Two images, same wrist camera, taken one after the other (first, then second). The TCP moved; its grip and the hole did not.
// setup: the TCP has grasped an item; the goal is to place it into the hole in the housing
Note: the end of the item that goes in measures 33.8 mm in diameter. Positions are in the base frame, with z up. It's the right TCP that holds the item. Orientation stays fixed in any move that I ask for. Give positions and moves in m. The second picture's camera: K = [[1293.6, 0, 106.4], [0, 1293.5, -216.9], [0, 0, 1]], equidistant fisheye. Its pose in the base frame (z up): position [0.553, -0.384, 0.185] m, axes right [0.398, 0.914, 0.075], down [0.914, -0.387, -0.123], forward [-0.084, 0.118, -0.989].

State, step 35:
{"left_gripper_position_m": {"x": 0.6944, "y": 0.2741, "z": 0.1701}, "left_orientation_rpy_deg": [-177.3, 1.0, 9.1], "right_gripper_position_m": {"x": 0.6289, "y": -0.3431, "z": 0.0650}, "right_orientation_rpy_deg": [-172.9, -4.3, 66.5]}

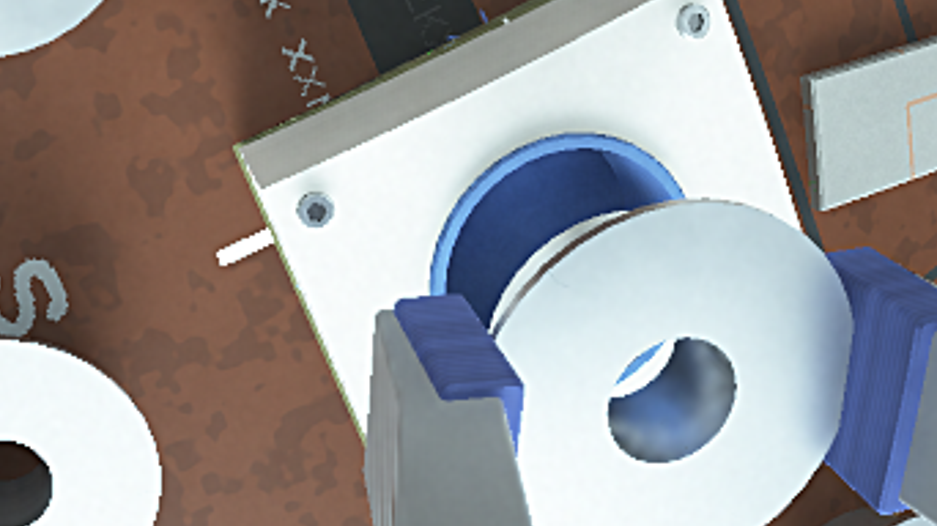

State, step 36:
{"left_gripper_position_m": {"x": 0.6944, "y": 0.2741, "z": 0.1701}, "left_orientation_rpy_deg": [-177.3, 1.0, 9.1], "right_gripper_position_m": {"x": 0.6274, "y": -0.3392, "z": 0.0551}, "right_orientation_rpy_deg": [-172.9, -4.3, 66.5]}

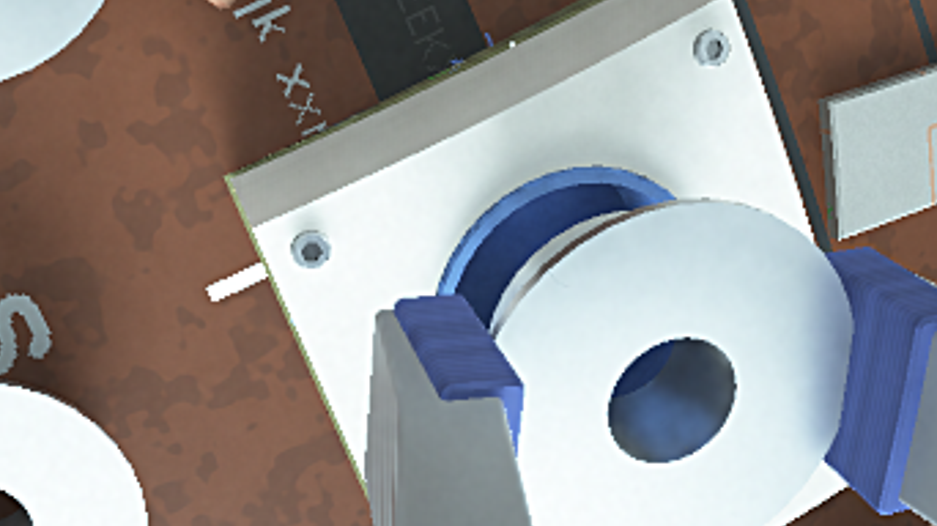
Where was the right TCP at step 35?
{"x": 0.6289, "y": -0.3431, "z": 0.0650}

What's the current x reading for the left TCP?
0.6944 m

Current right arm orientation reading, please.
[-172.9, -4.3, 66.5]

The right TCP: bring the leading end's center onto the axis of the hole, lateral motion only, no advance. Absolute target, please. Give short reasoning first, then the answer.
Now at {"x": 0.6274, "y": -0.3392, "z": 0.0551}
Move by {"x": -0.0004, "y": -0.0009, "z": -0.0001}
x: 0.6274 - 0.0004 = 0.6270
y: -0.3392 - 0.0009 = -0.3401
z: 0.0551 - 0.0001 = 0.0550
So: {"x": 0.6270, "y": -0.3401, "z": 0.0550}
